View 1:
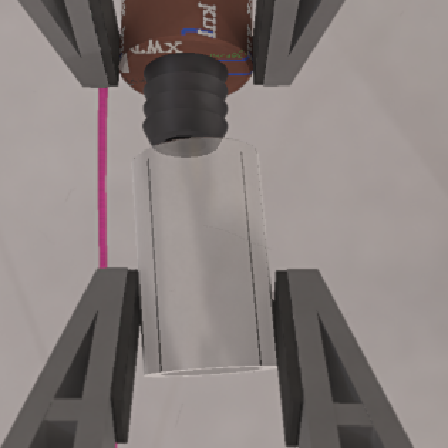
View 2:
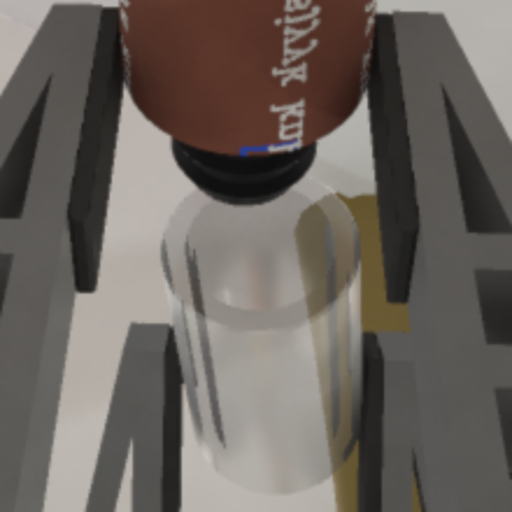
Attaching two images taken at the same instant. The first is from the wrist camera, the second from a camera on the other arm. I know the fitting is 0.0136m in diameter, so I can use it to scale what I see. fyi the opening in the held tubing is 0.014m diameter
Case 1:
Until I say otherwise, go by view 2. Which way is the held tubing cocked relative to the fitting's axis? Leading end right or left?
Left
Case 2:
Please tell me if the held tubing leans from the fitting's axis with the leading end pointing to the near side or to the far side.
Near side
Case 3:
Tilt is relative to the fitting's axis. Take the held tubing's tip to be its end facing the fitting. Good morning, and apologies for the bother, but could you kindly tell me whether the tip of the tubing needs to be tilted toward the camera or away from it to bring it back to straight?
Away
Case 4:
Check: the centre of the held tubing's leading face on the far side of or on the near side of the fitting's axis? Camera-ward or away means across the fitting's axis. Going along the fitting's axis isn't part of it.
Near side
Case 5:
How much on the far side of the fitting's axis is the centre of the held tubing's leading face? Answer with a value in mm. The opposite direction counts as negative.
-6
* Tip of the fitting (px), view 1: (184, 144)
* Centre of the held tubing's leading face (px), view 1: (194, 159)
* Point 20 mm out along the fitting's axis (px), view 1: (183, 269)
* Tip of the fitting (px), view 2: (243, 162)
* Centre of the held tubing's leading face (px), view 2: (259, 244)
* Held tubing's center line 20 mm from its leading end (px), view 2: (270, 358)
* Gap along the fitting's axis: 5 mm
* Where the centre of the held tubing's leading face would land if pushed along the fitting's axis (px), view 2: (260, 209)
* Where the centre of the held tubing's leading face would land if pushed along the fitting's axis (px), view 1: (195, 129)
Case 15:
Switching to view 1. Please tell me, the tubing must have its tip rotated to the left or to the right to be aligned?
To the right.
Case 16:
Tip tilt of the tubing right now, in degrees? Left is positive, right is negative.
+5°
